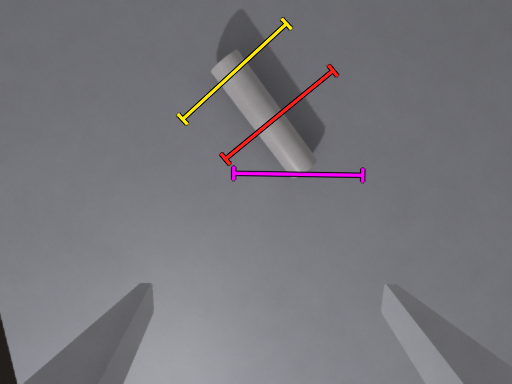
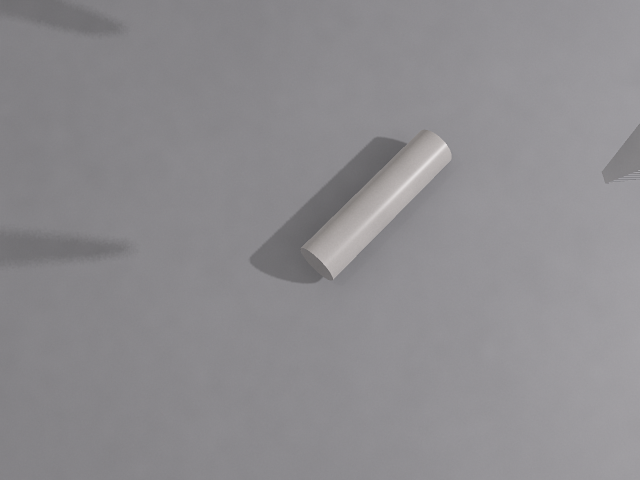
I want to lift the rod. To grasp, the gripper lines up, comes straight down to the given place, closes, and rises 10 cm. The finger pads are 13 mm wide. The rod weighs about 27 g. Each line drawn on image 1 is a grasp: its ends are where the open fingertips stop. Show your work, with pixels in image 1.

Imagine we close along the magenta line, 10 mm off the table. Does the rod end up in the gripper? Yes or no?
Open fingertips: (233, 173) and (362, 175)
Way in: clear.
The fingers overlap it by 11 mm from their tips.
They meet a corner or a slope.
That's too steep for friction to hold.
Answer: No
